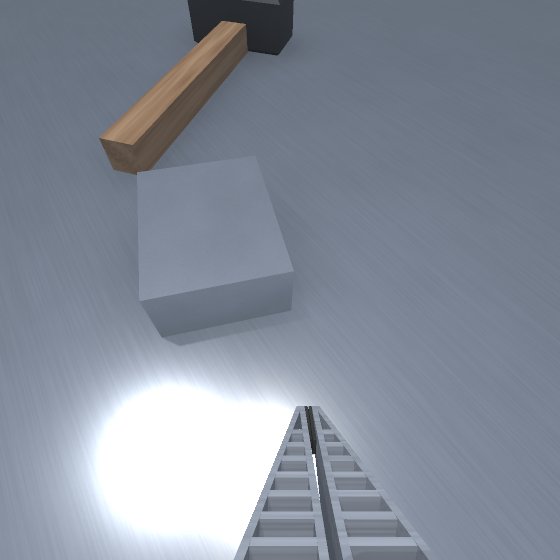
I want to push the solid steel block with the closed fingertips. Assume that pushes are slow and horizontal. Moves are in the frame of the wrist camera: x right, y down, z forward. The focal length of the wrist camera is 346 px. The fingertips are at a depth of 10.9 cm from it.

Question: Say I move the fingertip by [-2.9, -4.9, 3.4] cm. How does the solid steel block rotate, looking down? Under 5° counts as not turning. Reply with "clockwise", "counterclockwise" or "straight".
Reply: straight
